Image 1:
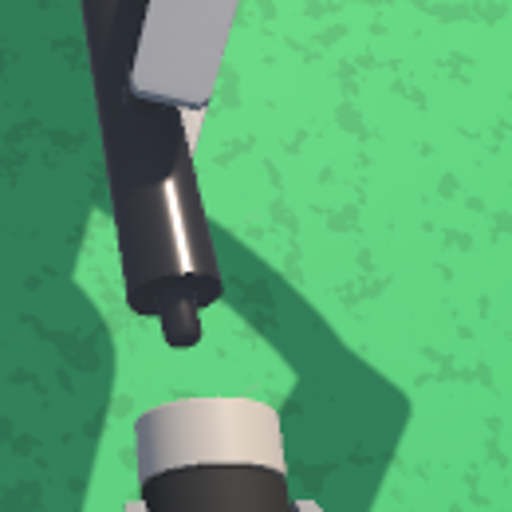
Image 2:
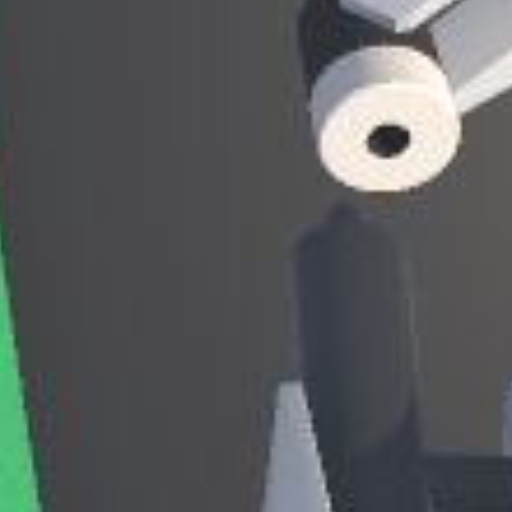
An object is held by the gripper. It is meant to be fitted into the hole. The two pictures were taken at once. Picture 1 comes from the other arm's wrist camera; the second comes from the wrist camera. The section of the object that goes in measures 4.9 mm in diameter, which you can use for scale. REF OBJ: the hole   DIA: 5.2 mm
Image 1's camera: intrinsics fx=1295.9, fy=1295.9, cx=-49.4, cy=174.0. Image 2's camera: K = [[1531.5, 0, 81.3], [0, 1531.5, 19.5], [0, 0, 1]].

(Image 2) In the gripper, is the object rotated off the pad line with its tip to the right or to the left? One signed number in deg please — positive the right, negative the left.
3

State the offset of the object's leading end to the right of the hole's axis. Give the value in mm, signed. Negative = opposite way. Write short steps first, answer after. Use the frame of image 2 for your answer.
Tip at (344, 215), hole at (388, 140)
Gap along the axis ≈ 12.2 mm
Pushed straight in, it lands at (331, 144)
Its miss has a component of 56.5 px to the left
Scale that way ≈ 8.73 px/mm
Offset = 56.5 / 8.73 = 6.5 mm
Answer: -6.5

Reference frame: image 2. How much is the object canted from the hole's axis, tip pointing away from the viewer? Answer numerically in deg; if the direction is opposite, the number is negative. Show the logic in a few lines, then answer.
If it were straight, the object would be seen about 43° from end-on
It's seen about 47° from end-on
Its back end leans 47 - 43 = 4° away from the viewer, so its tip points toward the viewer
Answer: -4

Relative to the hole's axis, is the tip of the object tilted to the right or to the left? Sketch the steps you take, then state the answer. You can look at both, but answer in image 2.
Tip at (344, 215)
30 mm back along its center line: (363, 448)
If it were straight, that would be at (385, 432)
The difference has a component of 25.1 px to the left
At about 10.72 px/mm, that's 25.1 / 10.72 = 2.3 mm
Its back end leans asin(2.3 / 30) = 4° that way, so its tip points to the right
Answer: Right
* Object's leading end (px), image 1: (184, 341)
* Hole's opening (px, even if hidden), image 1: (205, 419)
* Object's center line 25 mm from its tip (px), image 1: (150, 174)
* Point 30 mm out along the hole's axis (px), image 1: (181, 191)
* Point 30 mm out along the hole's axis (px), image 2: (433, 332)
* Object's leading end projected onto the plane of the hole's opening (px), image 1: (193, 436)

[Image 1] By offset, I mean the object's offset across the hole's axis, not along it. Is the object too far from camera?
Yes

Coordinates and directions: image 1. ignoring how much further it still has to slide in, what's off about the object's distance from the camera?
it's too far
